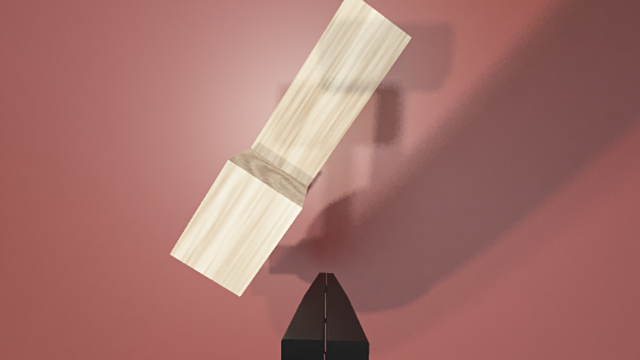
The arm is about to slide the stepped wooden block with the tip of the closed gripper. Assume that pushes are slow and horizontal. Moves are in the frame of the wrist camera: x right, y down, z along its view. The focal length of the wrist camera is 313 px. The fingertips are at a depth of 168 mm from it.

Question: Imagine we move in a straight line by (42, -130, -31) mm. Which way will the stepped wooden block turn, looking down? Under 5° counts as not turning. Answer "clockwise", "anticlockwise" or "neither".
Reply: neither
